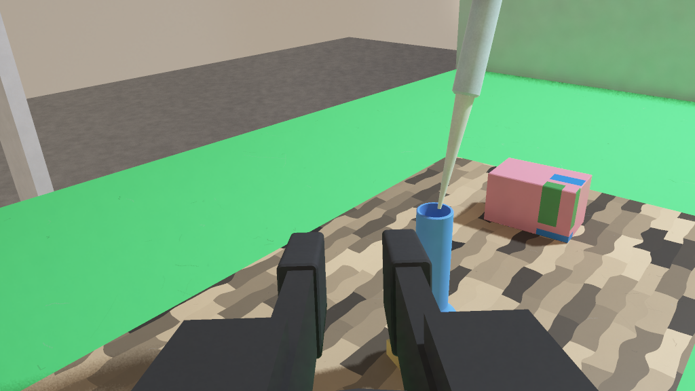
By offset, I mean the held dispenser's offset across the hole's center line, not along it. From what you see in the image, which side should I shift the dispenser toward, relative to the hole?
The left
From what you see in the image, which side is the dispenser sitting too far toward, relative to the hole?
The right
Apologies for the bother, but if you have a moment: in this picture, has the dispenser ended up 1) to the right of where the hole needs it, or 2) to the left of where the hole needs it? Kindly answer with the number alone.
1
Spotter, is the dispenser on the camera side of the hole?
Yes
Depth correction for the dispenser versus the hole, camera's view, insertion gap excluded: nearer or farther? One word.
farther
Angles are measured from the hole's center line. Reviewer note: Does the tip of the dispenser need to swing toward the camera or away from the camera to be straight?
The tip needs to swing 17° away from the camera.
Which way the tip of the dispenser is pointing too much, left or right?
It points too much to the left.
